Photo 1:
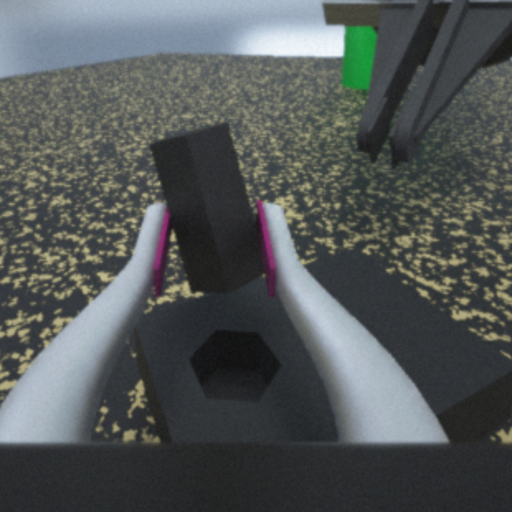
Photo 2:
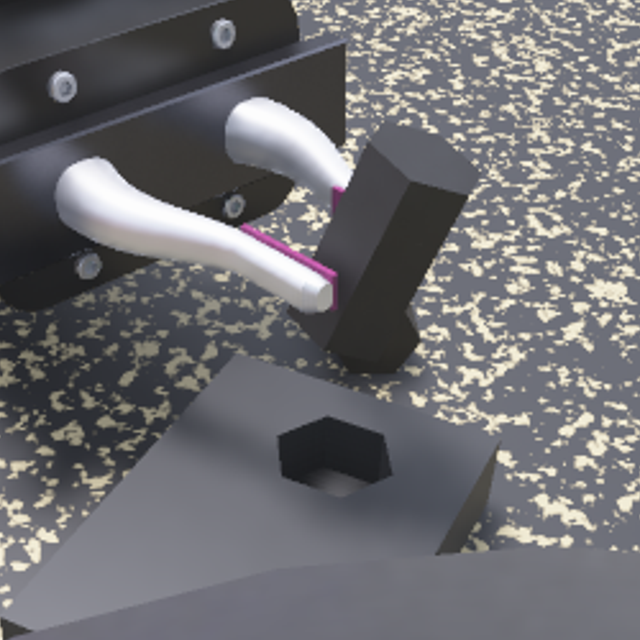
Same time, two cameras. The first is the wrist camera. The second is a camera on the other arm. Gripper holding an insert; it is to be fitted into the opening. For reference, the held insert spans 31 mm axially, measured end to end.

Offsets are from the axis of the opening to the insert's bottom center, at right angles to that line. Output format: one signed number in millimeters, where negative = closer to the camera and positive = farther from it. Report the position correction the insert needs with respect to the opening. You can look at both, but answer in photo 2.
-2.0

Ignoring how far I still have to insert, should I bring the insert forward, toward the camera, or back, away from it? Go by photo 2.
I should bring it forward.

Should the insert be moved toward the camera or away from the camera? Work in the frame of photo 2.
toward the camera

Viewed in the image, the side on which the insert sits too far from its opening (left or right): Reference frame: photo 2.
Left

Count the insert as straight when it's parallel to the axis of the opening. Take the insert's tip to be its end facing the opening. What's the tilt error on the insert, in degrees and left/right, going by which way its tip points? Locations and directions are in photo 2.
19° left

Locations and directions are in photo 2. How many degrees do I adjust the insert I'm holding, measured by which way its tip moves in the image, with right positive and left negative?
19°

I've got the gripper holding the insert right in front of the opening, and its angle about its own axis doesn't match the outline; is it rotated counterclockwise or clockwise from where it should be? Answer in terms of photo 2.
It's rotated 24° clockwise from where it should be.

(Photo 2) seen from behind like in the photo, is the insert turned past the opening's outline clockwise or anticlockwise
clockwise

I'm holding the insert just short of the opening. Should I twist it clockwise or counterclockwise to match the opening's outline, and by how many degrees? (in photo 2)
Counterclockwise, 24 degrees.
